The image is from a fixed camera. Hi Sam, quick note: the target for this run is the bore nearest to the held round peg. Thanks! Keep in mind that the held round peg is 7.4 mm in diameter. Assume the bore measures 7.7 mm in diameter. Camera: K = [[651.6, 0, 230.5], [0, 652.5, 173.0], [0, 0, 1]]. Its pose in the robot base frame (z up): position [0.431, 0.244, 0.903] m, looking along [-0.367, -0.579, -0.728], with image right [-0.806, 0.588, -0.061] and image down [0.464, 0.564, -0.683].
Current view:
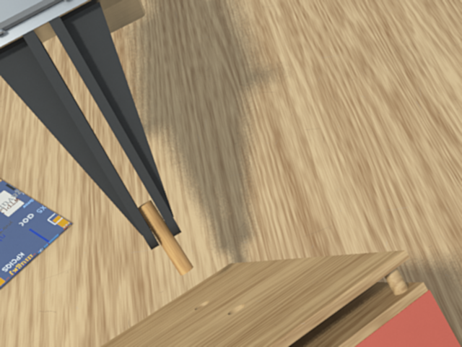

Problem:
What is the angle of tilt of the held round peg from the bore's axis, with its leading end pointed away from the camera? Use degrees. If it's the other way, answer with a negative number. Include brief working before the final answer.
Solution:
If it were straight, the held round peg would be seen about 83° from end-on
It's seen about 78° from end-on
Its rear end leans 83 - 78 = 5° towards the camera, so its leading end points away from the camera
Answer: 5

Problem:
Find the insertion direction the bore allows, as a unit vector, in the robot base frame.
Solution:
[0.00, 0.76, -0.65]

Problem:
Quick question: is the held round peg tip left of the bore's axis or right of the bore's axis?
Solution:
right

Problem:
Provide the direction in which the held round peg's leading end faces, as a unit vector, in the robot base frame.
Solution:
[-0.07, 0.71, -0.70]

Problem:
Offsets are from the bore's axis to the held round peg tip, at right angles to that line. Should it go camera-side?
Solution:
Yes.
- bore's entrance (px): (202, 305)
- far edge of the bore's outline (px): (201, 304)
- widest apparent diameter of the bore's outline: 17 px
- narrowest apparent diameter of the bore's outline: 3 px
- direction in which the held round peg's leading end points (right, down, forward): [0.52, 0.85, 0.13]
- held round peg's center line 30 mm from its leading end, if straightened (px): (155, 215)
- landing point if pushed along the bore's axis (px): (202, 298)
